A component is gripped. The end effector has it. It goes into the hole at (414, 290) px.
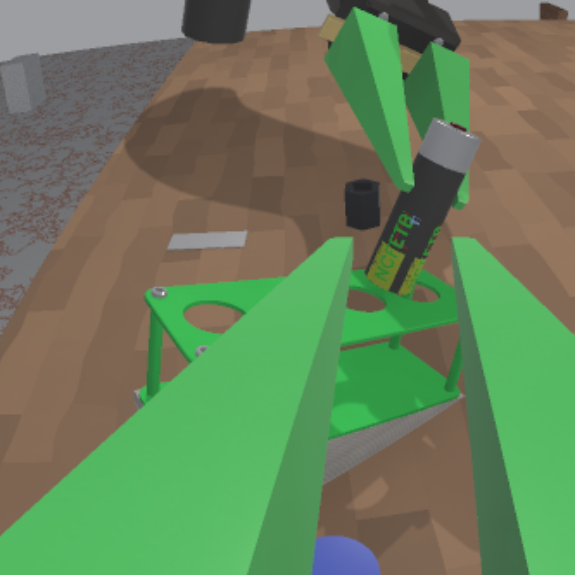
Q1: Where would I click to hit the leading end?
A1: [387, 282]

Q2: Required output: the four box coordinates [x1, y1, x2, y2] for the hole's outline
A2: [387, 278, 440, 302]

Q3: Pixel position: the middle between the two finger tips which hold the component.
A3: [434, 197]

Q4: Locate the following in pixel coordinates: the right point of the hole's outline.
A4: [440, 296]

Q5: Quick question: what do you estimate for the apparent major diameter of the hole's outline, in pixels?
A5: 54 px

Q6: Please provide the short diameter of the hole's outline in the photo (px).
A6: 20 px

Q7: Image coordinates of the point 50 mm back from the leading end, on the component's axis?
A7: [437, 173]

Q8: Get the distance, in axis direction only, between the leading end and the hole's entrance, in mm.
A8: 3.4 mm

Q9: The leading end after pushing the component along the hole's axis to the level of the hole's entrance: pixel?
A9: [385, 289]

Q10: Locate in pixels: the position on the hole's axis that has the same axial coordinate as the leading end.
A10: [416, 283]

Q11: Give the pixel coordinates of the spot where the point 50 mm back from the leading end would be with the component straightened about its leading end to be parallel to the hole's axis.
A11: [415, 167]

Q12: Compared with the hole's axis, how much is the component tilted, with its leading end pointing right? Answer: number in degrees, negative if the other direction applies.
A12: -10.3

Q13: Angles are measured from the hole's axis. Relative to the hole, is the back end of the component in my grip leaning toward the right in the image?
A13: Yes

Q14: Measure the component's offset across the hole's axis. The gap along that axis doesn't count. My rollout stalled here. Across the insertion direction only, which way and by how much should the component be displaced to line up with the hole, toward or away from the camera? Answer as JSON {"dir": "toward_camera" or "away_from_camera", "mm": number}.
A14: {"dir": "away_from_camera", "mm": 6.7}

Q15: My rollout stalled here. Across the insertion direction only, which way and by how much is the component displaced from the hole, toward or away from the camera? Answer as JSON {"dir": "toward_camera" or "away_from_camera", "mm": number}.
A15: {"dir": "toward_camera", "mm": 6.7}
